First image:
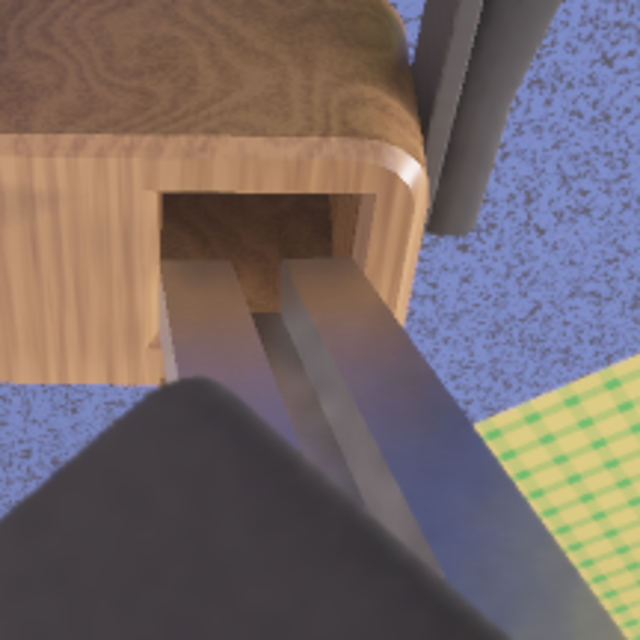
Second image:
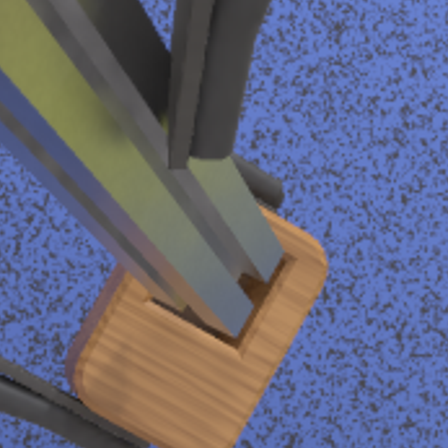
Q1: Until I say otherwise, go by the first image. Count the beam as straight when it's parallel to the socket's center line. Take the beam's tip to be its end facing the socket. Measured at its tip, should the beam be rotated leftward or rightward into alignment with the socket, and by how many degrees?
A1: Rightward, 5°

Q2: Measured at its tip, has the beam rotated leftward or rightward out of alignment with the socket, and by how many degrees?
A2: Leftward, 5°

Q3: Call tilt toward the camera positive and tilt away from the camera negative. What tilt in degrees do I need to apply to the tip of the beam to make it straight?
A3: +30°

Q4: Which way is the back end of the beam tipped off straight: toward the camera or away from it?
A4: The back end is tipped toward the camera.

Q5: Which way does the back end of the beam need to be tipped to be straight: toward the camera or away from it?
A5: The back end needs to be tipped away from the camera.

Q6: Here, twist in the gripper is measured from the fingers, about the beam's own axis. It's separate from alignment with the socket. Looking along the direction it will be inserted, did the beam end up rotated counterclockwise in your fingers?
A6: No

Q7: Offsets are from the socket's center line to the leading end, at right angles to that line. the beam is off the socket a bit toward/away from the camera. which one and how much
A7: toward, 3.0 mm

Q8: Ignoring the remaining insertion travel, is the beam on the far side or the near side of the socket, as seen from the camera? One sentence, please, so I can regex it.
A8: It is on the near side.
